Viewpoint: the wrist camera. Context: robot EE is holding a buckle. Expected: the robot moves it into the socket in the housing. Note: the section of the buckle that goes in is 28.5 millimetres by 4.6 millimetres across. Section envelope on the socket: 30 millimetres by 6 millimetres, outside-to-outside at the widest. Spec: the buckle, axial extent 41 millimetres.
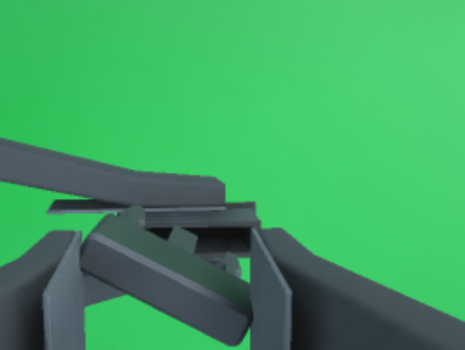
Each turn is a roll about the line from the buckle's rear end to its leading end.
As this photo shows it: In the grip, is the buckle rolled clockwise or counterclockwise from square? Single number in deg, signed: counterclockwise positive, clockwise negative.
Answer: -27

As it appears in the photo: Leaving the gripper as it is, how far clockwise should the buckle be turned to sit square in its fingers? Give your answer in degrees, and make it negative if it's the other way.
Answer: -27

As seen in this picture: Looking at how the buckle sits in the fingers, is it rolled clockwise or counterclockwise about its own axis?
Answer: Clockwise

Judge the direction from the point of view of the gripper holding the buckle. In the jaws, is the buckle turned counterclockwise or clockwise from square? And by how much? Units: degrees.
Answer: Clockwise, 27°
